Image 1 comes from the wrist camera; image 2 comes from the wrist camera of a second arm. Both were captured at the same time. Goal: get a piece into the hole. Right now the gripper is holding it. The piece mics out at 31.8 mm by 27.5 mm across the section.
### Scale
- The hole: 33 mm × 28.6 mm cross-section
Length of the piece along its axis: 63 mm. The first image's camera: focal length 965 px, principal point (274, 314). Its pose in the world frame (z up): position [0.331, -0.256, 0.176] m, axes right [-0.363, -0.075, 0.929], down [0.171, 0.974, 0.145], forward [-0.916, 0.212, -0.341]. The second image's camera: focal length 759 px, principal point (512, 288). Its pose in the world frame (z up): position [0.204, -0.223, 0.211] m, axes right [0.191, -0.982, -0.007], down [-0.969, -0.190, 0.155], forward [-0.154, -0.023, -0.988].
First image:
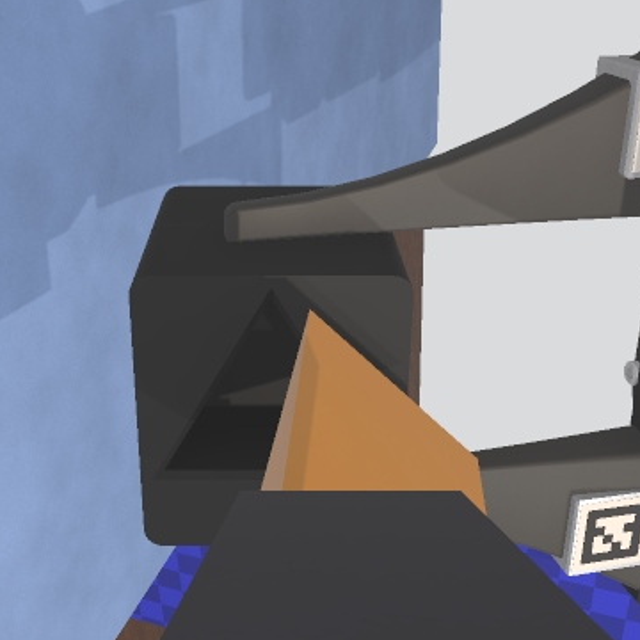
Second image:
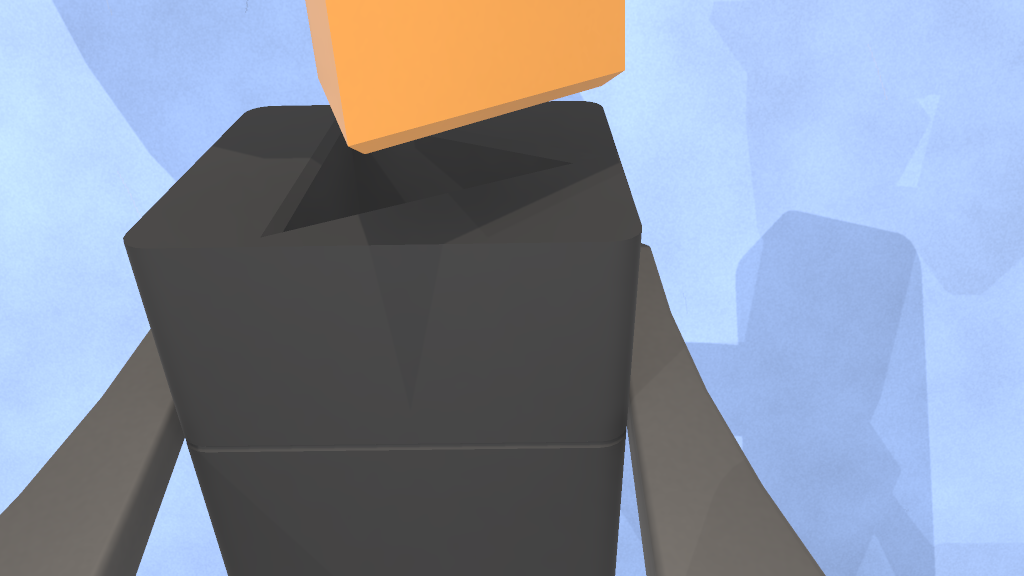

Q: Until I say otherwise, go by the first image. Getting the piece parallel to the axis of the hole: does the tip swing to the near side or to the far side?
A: Far side
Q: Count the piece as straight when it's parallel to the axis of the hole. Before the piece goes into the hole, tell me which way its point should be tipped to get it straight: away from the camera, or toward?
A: Away
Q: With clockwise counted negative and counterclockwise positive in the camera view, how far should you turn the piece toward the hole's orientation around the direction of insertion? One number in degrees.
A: -17.1°
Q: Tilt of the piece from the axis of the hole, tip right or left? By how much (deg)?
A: 5.9 deg right
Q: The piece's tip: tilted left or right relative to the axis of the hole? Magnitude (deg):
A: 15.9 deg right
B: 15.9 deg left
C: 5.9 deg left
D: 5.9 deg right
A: D
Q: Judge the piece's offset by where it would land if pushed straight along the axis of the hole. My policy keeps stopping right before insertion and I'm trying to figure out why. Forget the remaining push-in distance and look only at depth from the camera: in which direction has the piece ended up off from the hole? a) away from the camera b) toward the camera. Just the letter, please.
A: b
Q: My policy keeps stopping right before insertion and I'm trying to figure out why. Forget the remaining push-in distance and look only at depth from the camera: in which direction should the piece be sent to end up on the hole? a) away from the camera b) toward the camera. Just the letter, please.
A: a
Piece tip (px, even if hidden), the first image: (347, 421)
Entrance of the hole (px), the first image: (271, 419)
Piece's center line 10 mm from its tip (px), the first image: (345, 463)
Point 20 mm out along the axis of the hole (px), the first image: (271, 496)
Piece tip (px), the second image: (436, 106)
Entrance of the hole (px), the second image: (406, 159)
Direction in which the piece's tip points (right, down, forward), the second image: [0.06, 0.90, 0.42]
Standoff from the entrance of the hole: 9.0 mm
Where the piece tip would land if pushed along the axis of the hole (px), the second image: (442, 198)
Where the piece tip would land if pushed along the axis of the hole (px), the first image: (343, 391)
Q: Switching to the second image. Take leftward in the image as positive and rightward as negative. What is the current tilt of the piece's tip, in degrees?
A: -1.8°
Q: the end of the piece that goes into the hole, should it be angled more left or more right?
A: left
